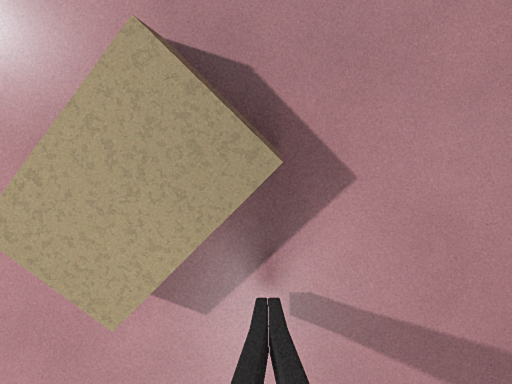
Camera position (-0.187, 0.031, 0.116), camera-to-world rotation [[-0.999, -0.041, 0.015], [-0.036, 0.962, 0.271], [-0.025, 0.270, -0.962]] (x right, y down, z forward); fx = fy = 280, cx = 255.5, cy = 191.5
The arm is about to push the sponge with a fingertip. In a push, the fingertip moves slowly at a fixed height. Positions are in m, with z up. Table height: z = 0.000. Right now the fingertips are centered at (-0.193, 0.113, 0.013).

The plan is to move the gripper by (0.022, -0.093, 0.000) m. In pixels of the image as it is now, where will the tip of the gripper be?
(217, 78)

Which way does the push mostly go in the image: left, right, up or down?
up

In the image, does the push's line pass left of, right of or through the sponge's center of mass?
Right of it

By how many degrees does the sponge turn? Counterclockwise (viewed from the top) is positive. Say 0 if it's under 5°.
33
